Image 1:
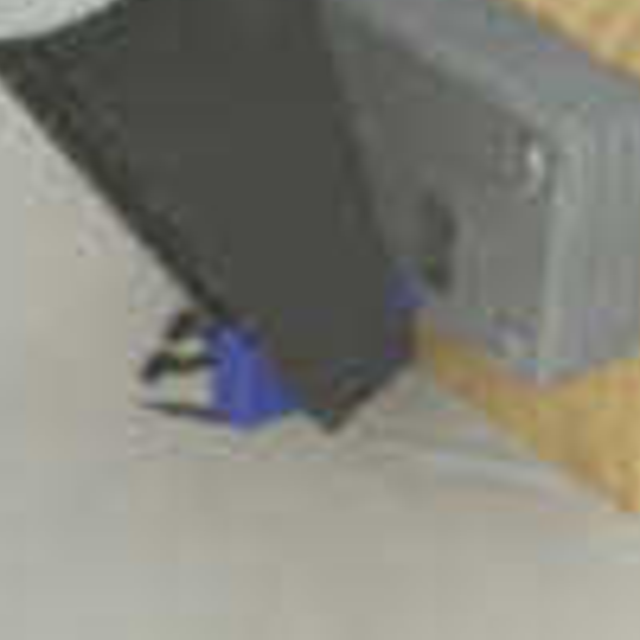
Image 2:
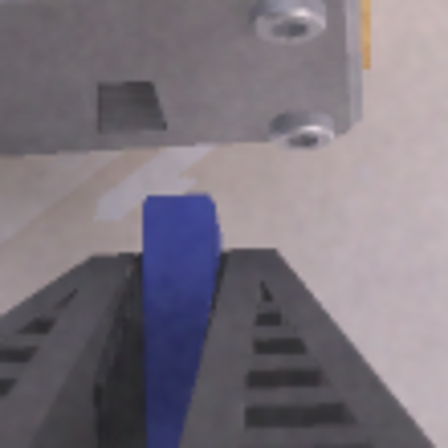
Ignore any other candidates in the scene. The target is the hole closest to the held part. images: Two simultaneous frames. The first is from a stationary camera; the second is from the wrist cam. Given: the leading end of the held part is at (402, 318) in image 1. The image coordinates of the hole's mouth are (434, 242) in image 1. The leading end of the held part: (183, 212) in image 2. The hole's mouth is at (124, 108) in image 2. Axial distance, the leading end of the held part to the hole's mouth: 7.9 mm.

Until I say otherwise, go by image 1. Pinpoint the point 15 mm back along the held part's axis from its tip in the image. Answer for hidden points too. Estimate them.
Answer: (302, 353)

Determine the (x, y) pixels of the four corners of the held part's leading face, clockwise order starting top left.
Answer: (392, 269), (421, 290), (413, 366), (384, 345)

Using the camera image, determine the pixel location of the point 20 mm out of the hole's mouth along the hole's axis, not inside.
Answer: (302, 287)

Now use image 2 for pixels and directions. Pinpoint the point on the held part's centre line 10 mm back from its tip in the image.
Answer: (185, 322)

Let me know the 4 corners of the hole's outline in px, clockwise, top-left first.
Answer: (77, 85), (152, 80), (168, 129), (97, 133)

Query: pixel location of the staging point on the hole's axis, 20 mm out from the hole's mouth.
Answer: (126, 331)

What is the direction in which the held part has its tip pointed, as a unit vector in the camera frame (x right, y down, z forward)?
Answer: [-0.03, -0.97, 0.23]

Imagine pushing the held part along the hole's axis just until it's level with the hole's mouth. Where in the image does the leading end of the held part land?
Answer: (181, 128)

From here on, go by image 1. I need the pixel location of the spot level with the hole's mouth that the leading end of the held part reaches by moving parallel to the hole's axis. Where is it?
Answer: (454, 300)
